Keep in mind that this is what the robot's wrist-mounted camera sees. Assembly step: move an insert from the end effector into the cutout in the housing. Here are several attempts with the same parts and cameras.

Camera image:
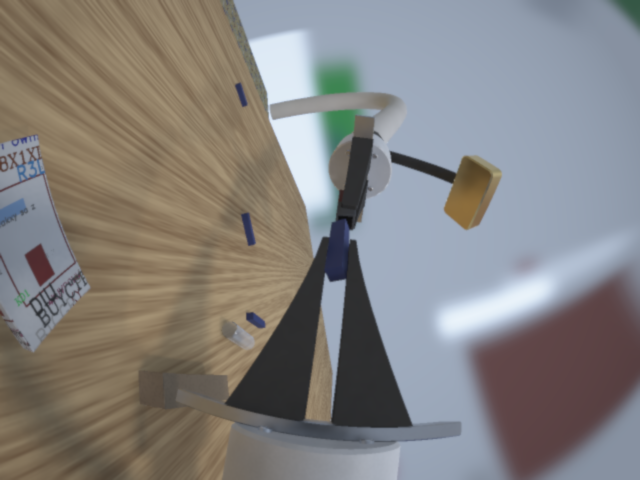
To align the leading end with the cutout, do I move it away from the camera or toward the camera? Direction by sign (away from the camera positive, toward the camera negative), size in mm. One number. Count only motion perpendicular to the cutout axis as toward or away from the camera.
2.5

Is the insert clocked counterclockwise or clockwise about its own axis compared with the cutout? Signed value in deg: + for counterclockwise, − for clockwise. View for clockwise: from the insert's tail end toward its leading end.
22

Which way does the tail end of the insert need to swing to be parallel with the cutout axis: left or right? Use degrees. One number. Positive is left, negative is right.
0

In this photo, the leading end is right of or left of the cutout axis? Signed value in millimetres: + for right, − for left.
-2.3

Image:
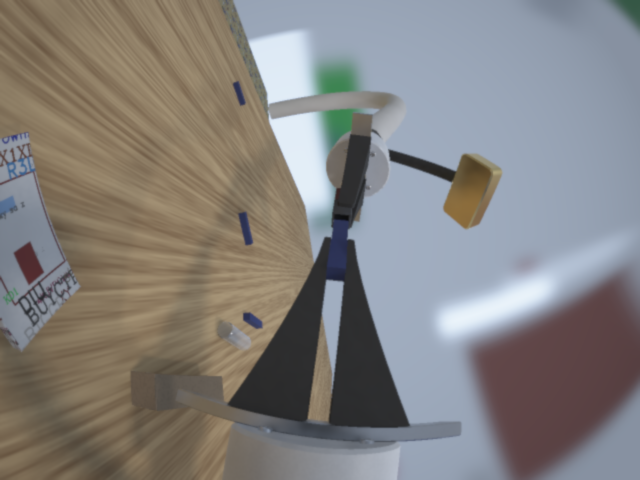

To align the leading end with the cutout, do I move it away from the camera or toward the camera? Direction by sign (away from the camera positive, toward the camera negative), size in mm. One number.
0.0

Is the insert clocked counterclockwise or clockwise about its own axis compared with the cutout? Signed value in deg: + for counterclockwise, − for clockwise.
0

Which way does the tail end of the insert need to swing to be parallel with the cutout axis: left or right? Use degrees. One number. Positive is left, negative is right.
0

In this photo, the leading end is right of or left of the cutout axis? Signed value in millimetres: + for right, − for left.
0.0

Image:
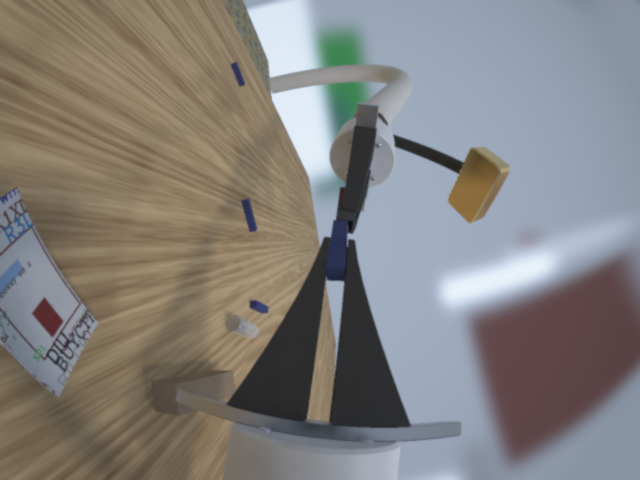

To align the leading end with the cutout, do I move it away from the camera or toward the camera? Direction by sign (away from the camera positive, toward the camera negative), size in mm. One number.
3.3

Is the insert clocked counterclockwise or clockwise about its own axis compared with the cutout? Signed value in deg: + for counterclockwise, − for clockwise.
5

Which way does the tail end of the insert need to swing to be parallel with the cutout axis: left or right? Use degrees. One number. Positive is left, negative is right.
0

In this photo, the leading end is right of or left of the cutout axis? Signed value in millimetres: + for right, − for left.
-2.5

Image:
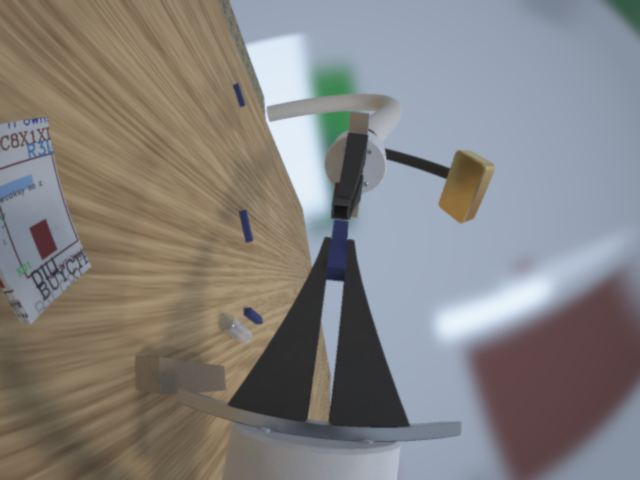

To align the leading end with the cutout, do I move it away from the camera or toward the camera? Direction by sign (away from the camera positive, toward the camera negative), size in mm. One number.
-1.1

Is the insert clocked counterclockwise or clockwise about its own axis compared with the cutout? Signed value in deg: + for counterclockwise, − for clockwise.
0

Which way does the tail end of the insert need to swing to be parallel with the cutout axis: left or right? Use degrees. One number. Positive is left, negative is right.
-1

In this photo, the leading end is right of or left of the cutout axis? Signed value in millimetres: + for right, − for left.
0.9

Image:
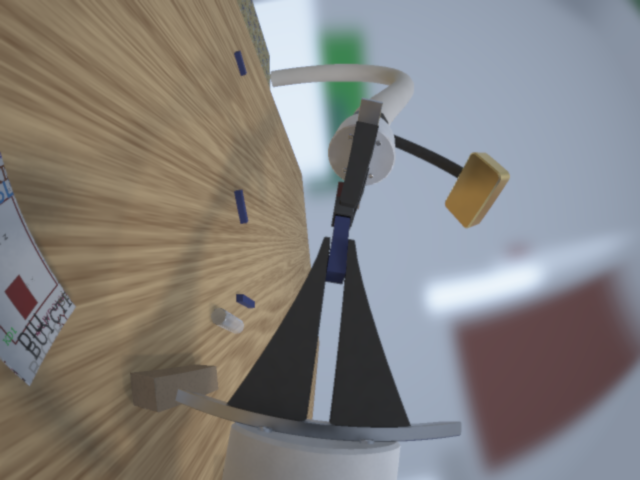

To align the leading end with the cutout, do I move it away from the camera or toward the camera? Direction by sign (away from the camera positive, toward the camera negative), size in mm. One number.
-0.1

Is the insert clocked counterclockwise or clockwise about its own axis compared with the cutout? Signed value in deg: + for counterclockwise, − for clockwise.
0

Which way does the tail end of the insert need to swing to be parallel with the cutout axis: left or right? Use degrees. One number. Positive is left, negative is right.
0

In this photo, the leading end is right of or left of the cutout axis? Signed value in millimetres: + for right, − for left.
0.0
